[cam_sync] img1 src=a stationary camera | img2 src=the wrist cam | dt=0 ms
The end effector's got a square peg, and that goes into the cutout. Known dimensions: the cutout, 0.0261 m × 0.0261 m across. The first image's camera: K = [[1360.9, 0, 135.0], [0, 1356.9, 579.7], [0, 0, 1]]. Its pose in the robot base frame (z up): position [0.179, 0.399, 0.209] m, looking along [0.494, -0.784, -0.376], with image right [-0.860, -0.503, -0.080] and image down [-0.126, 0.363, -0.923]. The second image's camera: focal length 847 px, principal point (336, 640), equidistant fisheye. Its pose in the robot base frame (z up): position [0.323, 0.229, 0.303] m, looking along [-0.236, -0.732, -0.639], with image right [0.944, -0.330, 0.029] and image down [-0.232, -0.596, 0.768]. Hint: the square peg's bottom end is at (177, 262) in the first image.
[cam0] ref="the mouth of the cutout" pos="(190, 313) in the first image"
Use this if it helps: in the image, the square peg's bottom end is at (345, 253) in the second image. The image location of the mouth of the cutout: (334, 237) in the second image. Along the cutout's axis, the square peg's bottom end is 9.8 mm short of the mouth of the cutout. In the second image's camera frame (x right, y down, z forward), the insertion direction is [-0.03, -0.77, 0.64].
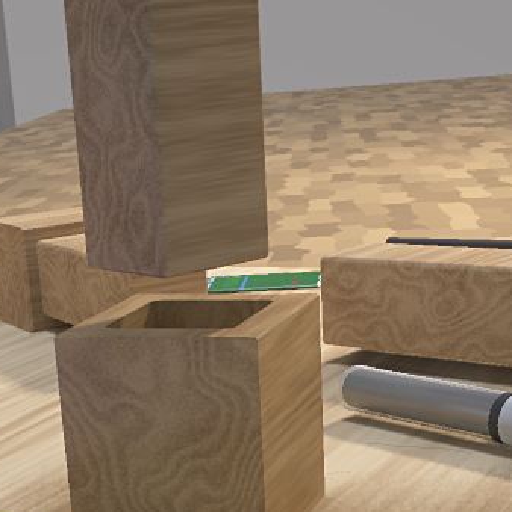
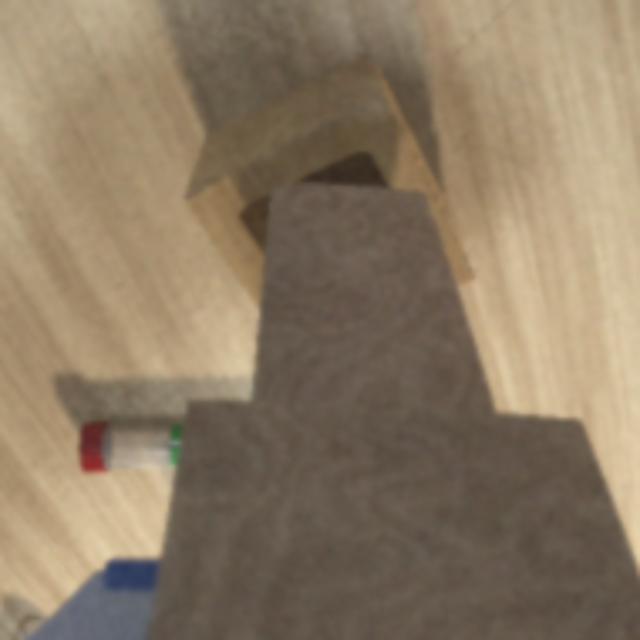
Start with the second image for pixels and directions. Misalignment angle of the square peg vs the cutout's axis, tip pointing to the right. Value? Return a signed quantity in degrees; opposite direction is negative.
0
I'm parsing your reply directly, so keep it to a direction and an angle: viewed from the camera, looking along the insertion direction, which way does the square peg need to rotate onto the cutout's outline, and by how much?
counterclockwise 31°
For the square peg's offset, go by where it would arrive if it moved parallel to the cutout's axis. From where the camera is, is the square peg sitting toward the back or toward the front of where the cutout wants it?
front
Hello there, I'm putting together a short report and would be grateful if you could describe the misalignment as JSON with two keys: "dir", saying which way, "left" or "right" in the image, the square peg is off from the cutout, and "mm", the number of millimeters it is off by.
{"dir": "right", "mm": 2}
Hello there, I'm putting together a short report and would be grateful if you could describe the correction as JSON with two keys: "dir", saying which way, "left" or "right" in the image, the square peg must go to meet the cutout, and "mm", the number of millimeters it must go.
{"dir": "left", "mm": 2}
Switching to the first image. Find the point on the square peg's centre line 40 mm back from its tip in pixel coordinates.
(162, 37)
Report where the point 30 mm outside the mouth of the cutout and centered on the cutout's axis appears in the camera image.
(180, 151)
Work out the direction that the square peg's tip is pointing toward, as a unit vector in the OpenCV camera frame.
[0.08, 0.92, 0.38]
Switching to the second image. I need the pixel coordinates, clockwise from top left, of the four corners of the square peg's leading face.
(275, 184), (424, 193), (408, 318), (271, 312)
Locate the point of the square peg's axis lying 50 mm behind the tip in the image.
(359, 418)
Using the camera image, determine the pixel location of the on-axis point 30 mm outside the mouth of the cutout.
(339, 312)
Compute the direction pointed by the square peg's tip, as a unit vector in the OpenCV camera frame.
[-0.03, -0.77, 0.64]
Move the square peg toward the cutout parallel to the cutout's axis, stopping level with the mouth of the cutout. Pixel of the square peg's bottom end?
(342, 231)
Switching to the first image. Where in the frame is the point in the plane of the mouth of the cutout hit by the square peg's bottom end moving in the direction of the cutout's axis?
(181, 313)
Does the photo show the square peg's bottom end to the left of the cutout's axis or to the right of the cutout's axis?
left
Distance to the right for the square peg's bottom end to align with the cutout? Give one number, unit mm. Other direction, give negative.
+2
